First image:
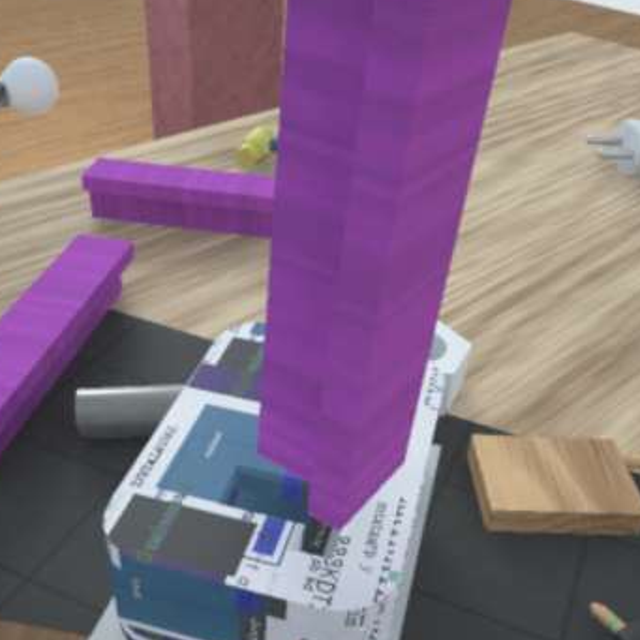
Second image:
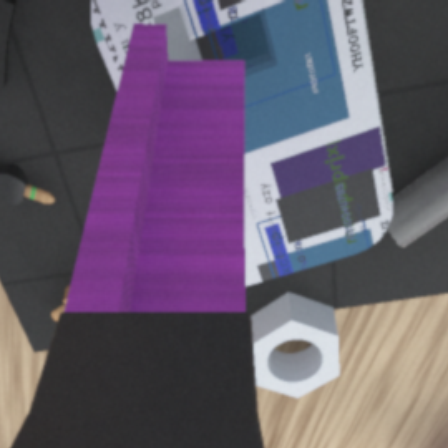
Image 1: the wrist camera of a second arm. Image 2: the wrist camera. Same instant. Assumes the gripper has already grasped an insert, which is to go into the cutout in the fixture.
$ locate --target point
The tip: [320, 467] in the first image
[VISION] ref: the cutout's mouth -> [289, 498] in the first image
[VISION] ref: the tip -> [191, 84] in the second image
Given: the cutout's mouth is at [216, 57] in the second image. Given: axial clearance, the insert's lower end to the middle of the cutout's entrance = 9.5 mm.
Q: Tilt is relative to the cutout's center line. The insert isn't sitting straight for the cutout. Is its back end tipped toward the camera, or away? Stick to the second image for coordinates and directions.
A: Away
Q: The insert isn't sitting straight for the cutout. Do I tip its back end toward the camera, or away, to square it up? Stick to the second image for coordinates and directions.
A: Toward
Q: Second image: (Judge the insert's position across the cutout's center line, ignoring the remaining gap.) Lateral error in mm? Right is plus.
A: -5.0 mm
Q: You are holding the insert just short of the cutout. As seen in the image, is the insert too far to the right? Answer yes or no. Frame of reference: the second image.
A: No
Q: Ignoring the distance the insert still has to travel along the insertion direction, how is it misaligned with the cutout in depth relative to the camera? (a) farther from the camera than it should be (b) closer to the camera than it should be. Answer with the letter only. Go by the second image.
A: a
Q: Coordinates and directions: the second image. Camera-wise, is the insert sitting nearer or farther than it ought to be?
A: farther
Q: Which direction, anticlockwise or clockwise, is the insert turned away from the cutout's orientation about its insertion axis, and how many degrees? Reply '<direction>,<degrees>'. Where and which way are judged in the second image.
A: clockwise,19
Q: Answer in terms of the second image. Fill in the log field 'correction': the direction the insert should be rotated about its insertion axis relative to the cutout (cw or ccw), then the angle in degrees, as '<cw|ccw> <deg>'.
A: ccw 19
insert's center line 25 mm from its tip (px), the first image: [338, 345]
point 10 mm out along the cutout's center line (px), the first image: [291, 457]
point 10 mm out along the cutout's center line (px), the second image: [216, 77]
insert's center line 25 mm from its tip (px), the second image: [184, 145]
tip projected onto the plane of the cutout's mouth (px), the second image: [192, 65]
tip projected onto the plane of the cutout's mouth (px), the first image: [317, 506]
